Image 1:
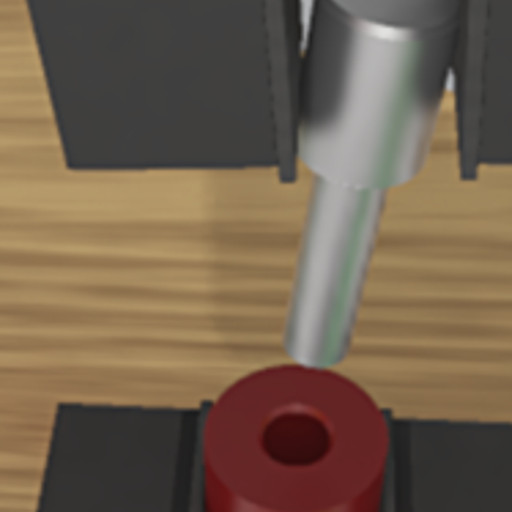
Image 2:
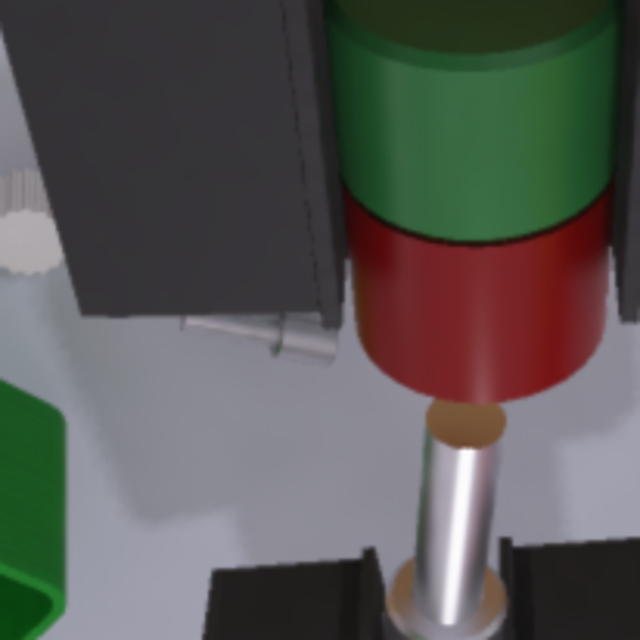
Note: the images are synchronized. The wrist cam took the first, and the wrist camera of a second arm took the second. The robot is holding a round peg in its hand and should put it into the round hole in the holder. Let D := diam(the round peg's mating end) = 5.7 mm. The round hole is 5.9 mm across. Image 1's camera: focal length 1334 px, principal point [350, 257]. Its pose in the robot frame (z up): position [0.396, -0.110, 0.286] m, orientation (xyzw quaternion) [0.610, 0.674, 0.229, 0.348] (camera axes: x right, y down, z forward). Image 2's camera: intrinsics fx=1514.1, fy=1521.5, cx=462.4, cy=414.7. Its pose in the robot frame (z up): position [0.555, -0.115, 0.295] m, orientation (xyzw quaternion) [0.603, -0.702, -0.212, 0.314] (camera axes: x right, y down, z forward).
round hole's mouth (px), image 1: [296, 435]
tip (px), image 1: [316, 341]
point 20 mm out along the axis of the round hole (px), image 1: [306, 277]
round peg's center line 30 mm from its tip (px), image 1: [380, 42]
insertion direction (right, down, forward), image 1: [-0.07, 0.69, 0.72]
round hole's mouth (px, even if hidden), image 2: [480, 312]
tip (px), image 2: [466, 419]
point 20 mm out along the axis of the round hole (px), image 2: [484, 512]
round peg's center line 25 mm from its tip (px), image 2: [443, 623]
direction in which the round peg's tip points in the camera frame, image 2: [0.07, -0.67, -0.74]
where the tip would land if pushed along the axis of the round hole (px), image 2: [462, 299]
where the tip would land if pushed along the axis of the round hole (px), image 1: [310, 424]

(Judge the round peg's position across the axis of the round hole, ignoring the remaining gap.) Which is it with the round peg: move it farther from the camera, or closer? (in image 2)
Move it closer to the camera, 1 mm.

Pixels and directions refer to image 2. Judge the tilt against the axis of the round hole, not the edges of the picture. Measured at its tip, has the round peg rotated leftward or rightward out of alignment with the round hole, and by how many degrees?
Rightward, 5°

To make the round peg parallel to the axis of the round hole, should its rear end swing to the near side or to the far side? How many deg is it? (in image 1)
near side, 1°
